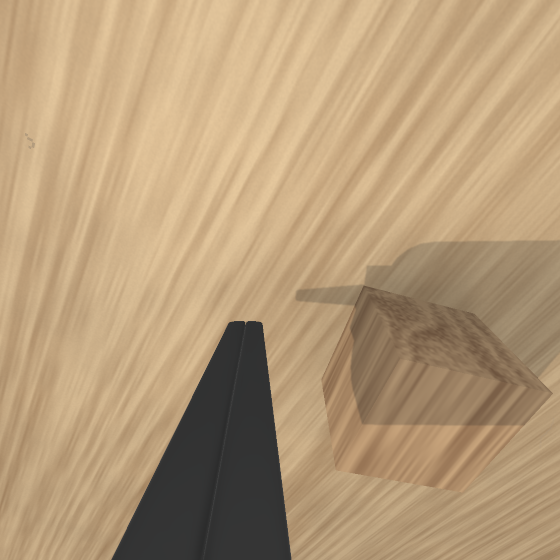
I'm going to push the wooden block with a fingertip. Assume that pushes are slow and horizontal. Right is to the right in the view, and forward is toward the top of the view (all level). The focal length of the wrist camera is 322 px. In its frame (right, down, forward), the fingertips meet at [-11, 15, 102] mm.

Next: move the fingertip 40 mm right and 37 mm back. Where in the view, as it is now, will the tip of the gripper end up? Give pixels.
[359, 410]

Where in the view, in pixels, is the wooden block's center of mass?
[411, 385]

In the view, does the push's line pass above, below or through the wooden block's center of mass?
Below it

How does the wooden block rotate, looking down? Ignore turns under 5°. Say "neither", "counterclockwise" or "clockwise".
counterclockwise
